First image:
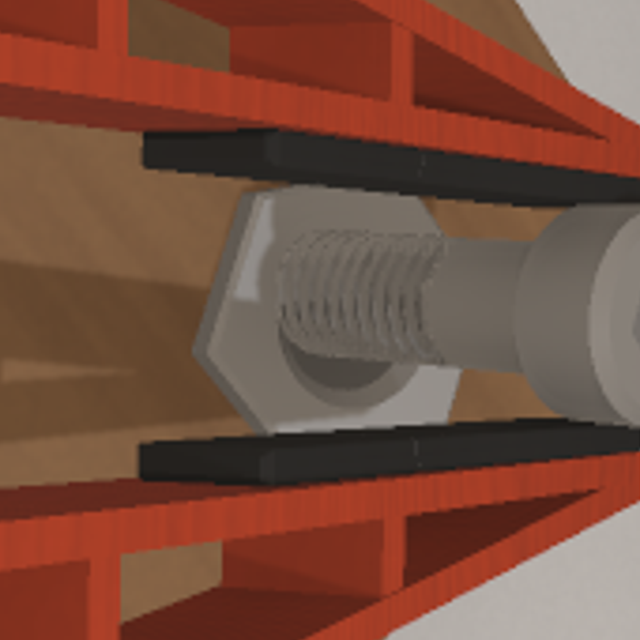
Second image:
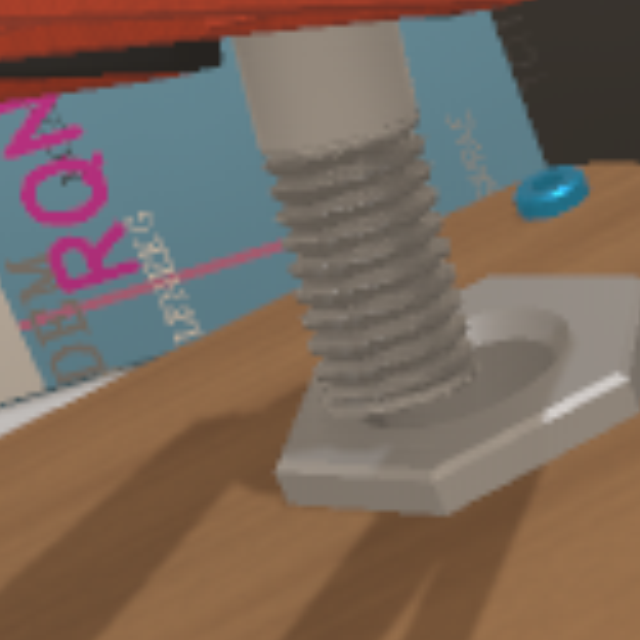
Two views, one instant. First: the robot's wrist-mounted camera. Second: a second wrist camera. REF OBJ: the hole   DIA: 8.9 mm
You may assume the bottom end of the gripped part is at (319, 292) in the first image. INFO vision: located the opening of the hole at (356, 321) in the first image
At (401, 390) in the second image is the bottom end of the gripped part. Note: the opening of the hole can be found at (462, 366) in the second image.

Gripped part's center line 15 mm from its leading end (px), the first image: (497, 305)
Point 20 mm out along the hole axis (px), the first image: (544, 326)
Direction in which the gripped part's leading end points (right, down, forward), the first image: [-0.83, -0.07, 0.56]
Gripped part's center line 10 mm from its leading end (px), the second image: (353, 190)
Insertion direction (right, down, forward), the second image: [0.31, 0.89, 0.32]
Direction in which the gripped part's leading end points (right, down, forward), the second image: [0.21, 0.96, 0.15]
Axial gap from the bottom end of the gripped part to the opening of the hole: 1 mm
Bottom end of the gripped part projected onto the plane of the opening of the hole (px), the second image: (407, 406)
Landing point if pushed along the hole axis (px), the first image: (312, 292)
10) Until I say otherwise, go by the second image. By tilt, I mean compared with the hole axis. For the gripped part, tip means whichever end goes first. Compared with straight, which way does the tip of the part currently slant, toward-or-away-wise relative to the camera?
Toward the camera
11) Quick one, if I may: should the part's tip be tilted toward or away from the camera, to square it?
Away
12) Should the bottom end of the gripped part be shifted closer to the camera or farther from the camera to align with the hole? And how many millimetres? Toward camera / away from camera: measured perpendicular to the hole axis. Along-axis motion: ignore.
2 mm farther
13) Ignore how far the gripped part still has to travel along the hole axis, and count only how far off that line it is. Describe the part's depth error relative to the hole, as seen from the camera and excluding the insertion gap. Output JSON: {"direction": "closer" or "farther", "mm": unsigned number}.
{"direction": "closer", "mm": 2}
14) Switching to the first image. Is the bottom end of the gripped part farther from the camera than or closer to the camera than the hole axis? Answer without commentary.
Closer
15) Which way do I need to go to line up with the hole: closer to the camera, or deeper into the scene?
Deeper into the scene.
